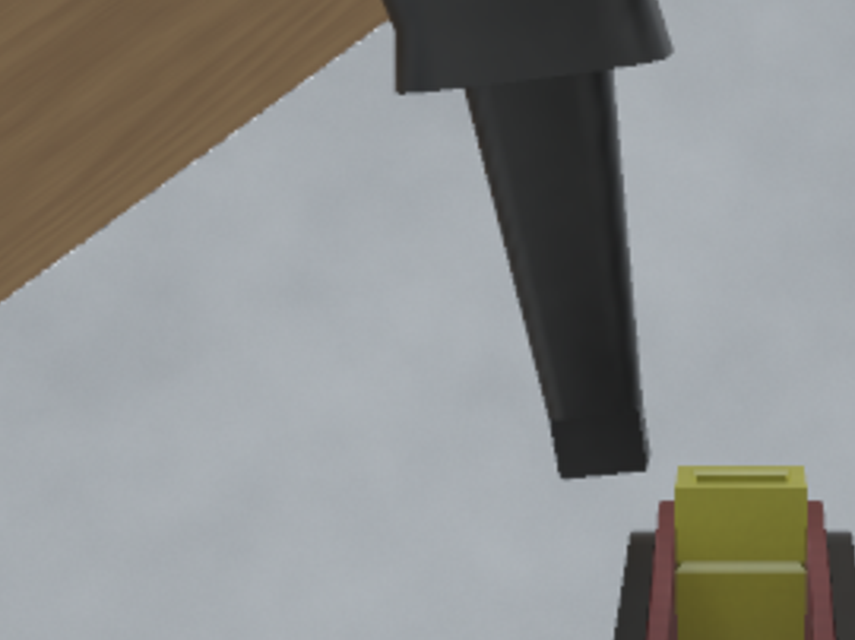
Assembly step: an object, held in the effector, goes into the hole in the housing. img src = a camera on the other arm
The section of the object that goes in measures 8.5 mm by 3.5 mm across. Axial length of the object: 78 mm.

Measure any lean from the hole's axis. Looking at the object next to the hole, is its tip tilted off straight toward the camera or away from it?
Its tip is tilted off away from the camera.
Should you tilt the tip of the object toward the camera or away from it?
toward
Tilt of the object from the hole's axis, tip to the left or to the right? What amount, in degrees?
7.0° right
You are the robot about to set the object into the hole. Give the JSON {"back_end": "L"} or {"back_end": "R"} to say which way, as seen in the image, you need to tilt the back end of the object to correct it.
{"back_end": "R"}
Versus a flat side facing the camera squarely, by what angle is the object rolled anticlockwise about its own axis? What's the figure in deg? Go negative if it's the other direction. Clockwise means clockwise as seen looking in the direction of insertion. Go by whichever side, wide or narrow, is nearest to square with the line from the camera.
-9.8
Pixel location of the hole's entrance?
(741, 476)
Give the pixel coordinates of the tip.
(606, 469)
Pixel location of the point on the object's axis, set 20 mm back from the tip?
(570, 260)
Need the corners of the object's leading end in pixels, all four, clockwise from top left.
(567, 467), (649, 459), (646, 471), (562, 480)
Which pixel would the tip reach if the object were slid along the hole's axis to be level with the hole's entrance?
(606, 477)
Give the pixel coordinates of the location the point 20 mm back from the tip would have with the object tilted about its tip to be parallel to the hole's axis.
(598, 255)
